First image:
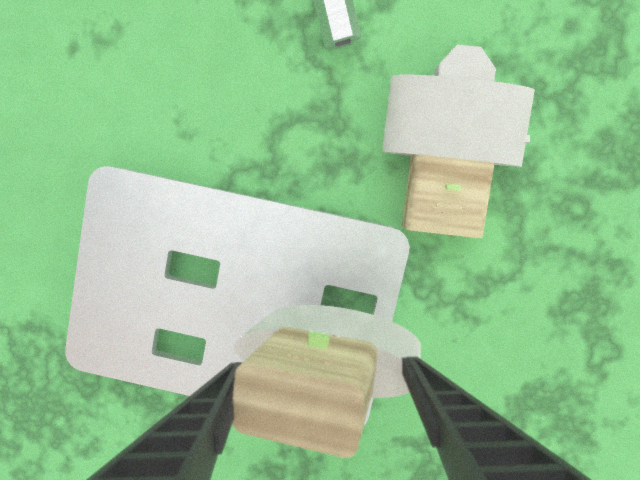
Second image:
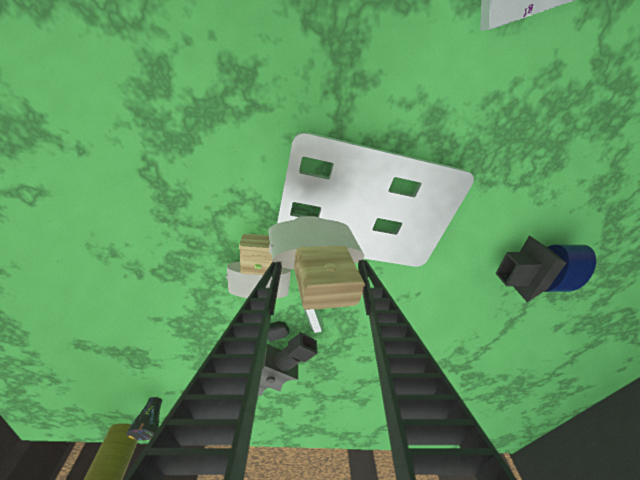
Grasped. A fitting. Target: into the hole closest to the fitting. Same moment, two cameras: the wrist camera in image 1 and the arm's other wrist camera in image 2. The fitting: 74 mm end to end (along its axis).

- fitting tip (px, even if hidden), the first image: (347, 322)

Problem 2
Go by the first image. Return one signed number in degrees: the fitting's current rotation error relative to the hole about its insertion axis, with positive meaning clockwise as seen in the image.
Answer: -6
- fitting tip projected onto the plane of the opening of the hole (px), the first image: (347, 310)
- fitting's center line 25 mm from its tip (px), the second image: (314, 239)
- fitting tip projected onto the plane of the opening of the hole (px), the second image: (306, 208)

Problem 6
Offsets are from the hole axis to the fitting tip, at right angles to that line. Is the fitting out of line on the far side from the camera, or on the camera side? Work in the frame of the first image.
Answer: On the far side from the camera, 3 mm.

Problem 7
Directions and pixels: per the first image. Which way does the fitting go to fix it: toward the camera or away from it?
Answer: Toward the camera, 3 mm.
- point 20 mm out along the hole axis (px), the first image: (348, 318)
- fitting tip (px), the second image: (306, 219)
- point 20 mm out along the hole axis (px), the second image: (306, 225)
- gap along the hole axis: 16 mm
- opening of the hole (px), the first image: (348, 304)
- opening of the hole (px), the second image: (305, 211)

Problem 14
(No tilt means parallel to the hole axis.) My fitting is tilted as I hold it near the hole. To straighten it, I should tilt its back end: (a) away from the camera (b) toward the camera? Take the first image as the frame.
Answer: a

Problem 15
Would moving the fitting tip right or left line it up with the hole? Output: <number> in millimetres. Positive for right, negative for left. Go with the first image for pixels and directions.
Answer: 1
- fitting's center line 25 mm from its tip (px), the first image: (335, 342)

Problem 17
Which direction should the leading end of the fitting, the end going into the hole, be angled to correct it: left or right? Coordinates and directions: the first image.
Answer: left

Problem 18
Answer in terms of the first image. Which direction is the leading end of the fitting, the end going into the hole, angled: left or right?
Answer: right
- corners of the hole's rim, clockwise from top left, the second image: (292, 201), (322, 207), (318, 220), (289, 215)

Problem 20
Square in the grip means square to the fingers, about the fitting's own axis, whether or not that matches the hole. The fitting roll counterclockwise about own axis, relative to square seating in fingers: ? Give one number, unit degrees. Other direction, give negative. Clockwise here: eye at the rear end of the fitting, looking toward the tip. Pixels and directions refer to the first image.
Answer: -8
